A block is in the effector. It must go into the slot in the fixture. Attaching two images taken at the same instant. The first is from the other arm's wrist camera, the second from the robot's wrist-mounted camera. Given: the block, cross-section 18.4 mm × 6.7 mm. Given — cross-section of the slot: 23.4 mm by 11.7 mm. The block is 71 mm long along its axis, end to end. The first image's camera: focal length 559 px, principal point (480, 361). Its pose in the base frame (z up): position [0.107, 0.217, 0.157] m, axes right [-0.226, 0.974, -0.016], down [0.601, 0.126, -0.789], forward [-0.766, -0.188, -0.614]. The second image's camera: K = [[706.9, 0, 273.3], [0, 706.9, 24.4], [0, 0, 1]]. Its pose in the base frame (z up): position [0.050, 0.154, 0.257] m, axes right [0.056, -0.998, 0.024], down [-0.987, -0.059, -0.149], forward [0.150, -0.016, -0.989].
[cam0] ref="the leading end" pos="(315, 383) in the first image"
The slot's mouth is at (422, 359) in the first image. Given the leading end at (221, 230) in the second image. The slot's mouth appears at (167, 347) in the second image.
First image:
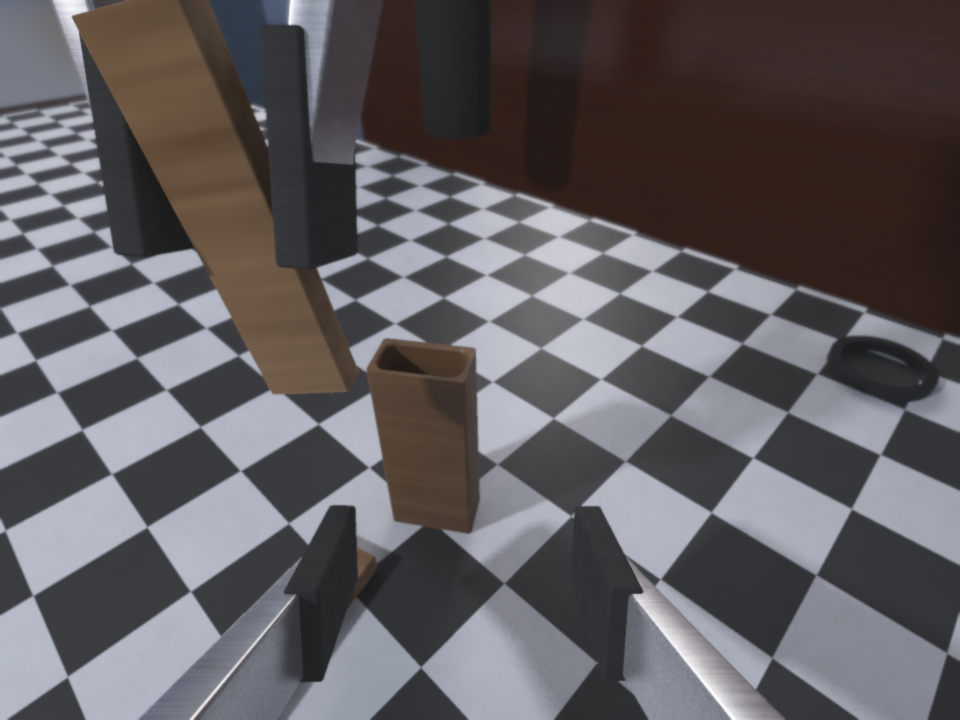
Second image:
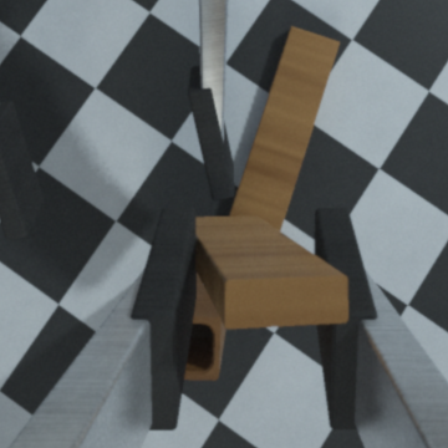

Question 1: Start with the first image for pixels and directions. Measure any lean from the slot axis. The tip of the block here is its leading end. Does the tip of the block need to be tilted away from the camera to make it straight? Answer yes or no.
yes

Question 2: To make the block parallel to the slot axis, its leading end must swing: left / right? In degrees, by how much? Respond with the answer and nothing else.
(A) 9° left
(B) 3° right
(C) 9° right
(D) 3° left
A

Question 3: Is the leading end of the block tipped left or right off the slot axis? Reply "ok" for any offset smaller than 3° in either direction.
right

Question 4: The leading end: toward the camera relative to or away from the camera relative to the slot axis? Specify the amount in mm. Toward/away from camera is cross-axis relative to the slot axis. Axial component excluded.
toward, 23 mm

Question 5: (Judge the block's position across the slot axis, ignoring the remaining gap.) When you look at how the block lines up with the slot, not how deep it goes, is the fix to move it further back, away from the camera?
Yes

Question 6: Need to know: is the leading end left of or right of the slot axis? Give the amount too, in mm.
left, 26 mm

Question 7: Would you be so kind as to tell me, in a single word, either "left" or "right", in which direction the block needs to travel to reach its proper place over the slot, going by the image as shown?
right
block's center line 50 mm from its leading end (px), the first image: (205, 147)
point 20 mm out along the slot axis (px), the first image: (415, 295)
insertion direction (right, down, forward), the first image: [0.02, 0.79, 0.61]
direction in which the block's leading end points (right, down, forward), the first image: [0.20, 0.80, 0.57]
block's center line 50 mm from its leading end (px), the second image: (260, 272)
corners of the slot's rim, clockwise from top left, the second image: (122, 322), (213, 324), (211, 372), (120, 370)
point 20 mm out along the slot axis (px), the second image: (156, 373)
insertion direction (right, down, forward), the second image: [-0.02, 0.15, 0.99]
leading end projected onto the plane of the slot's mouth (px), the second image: (224, 222)
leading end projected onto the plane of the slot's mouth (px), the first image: (329, 434)
